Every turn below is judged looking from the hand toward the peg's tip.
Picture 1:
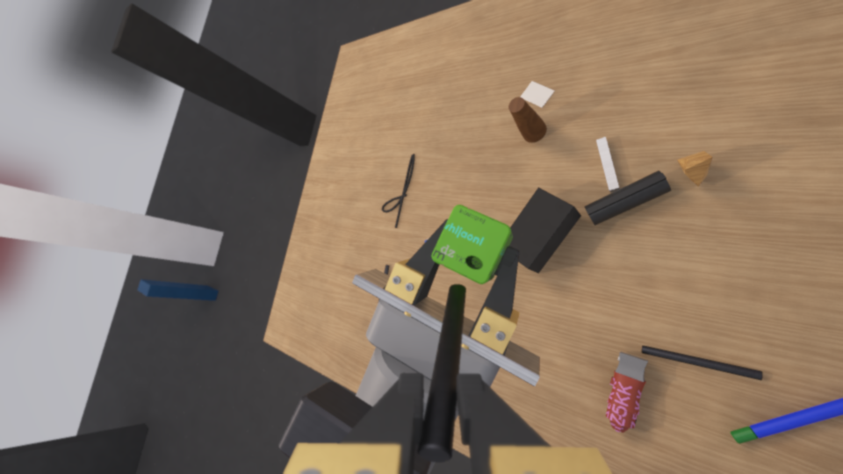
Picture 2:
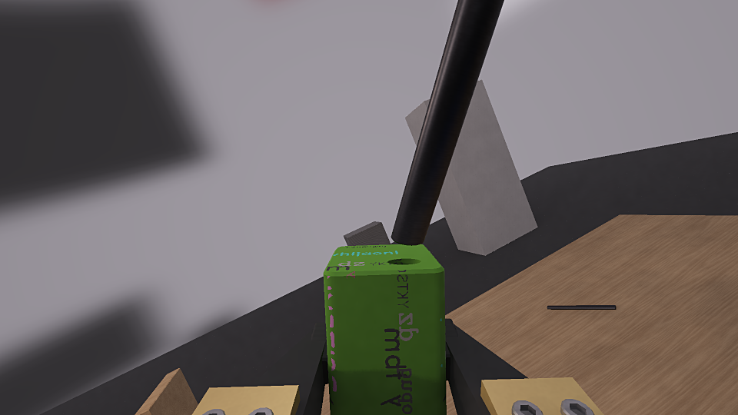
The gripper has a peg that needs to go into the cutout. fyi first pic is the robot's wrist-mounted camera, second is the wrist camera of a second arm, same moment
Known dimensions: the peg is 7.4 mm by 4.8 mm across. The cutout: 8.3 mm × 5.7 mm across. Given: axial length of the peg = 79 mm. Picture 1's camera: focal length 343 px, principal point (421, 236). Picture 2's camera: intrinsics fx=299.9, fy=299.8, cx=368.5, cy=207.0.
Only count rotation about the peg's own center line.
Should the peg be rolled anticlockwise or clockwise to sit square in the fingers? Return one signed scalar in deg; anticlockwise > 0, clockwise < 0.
-1.0
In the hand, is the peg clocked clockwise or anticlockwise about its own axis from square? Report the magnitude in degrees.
Anticlockwise, 1.0 degrees
